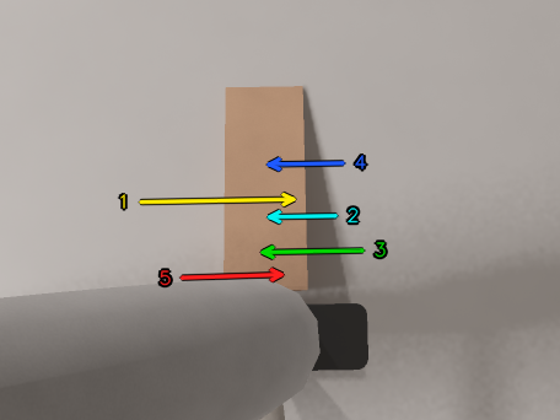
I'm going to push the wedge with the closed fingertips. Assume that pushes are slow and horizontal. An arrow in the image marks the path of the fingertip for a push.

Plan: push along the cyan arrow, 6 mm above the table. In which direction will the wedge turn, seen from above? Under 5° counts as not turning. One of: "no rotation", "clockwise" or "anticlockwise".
no rotation
